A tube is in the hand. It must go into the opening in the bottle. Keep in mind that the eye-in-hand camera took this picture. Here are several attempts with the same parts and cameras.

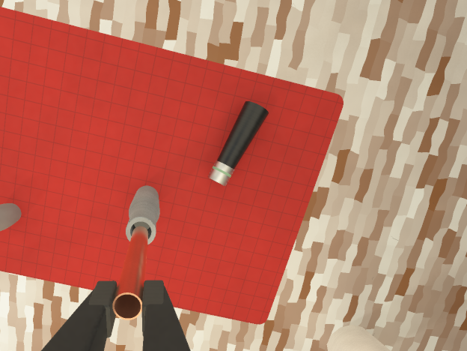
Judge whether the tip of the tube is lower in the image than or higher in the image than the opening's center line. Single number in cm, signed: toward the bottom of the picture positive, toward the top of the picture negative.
0.00
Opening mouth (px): (140, 231)
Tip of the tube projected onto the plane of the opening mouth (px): (140, 231)

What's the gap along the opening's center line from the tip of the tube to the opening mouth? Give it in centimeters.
Unclear from nearly end-on: roughly 0.00 to 1.30 cm. A look from the side would settle it.

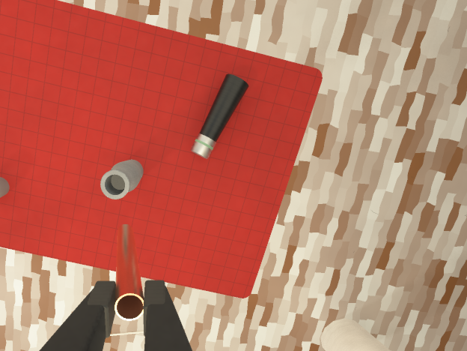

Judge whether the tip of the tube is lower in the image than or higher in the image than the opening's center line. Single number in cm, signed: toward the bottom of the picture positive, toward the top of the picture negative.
2.56
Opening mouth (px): (114, 184)
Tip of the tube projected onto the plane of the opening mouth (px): (128, 224)

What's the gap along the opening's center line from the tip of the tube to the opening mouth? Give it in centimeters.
Unclear from nearly end-on: roughly 0.90 to 3.00 cm. A look from the side would settle it.

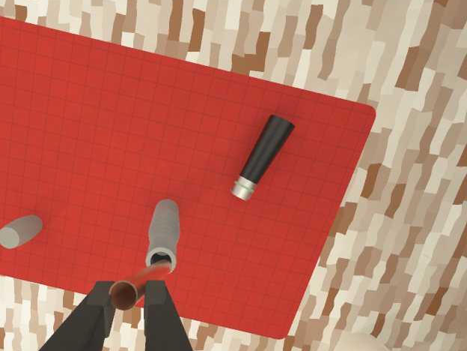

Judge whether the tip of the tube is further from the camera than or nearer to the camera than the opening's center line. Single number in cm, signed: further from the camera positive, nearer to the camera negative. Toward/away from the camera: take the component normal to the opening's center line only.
0.27
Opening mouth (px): (160, 261)
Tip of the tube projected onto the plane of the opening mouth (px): (164, 266)
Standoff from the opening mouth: 0.16 cm

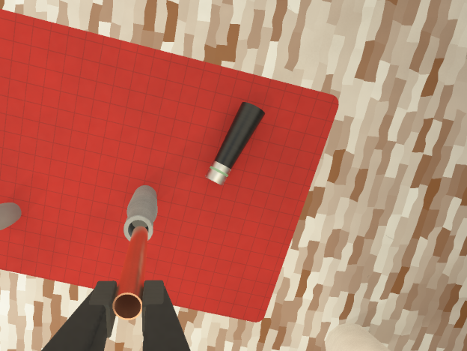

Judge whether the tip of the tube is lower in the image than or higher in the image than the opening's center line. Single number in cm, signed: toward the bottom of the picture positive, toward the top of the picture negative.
-0.02
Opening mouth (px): (138, 230)
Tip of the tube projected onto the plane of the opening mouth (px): (140, 229)

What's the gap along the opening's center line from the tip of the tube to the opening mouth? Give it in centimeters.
Unclear from nearly end-on: roughly 0.00 to 1.90 cm. A look from the side would settle it.

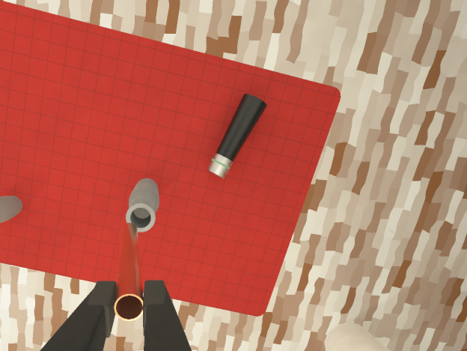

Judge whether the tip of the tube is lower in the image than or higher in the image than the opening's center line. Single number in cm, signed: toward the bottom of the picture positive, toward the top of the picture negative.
0.53
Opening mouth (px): (140, 217)
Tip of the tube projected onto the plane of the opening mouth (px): (131, 226)

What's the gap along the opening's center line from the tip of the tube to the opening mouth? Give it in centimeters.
Unclear from nearly end-on: roughly 0.00 to 2.00 cm. A look from the side would settle it.

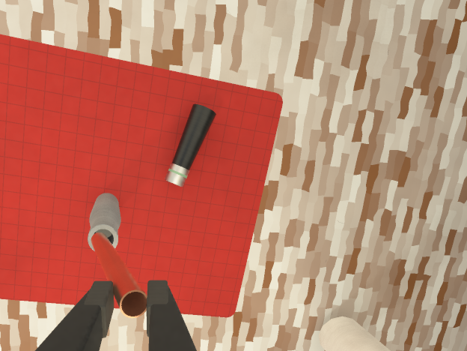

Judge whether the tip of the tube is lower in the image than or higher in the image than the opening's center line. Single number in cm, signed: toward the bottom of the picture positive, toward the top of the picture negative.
-0.14
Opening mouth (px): (103, 239)
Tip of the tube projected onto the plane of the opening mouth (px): (99, 237)

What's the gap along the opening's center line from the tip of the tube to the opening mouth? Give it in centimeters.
Unclear from nearly end-on: roughly 0.00 to 1.60 cm. A look from the side would settle it.

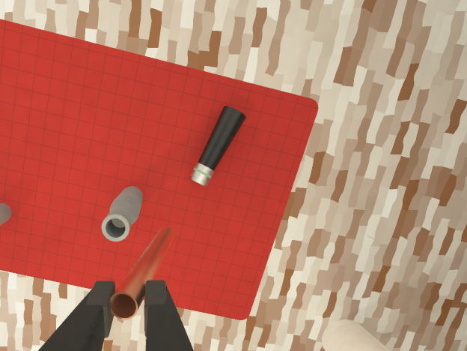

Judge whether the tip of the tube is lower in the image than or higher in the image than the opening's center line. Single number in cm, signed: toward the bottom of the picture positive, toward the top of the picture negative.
-0.10
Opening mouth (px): (115, 228)
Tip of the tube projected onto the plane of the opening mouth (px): (165, 226)

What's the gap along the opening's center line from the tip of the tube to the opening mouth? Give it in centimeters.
Unclear from nearly end-on: roughly 0.80 to 3.00 cm. A look from the side would settle it.

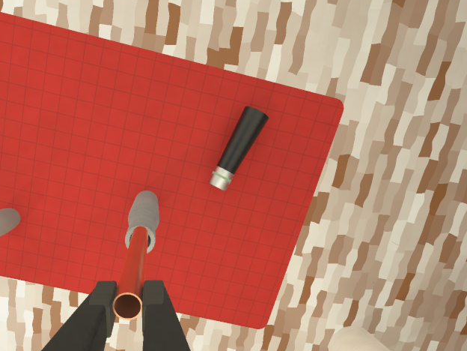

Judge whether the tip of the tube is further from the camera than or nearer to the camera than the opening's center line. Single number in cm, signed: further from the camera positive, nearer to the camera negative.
-0.49
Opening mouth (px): (140, 240)
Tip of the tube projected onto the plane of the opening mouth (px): (140, 232)
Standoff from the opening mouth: 0.26 cm
